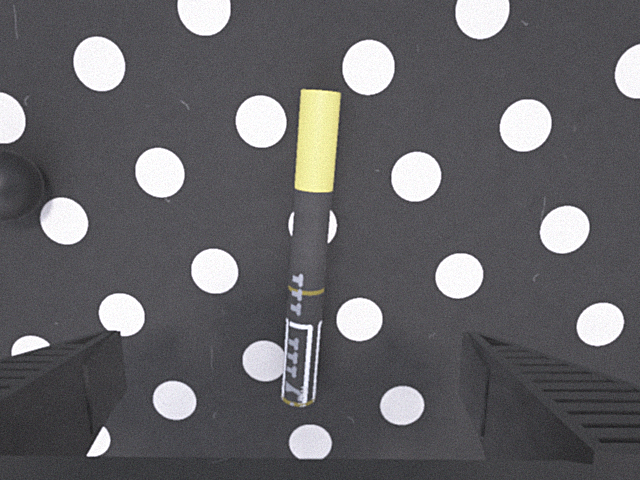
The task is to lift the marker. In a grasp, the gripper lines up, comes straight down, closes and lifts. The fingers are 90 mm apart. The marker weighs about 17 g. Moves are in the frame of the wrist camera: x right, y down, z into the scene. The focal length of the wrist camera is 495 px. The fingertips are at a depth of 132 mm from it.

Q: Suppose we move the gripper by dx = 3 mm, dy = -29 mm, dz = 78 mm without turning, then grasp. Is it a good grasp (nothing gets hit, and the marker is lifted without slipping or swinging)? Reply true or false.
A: false

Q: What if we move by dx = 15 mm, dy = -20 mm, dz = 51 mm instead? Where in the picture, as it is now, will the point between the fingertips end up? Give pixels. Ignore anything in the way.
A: [340, 273]

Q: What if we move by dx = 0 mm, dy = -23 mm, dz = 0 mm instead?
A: [291, 277]

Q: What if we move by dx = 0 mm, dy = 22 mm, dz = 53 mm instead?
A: [299, 386]

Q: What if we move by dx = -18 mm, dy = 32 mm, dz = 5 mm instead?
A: [226, 473]

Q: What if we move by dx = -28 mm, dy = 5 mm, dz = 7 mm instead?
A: [192, 373]
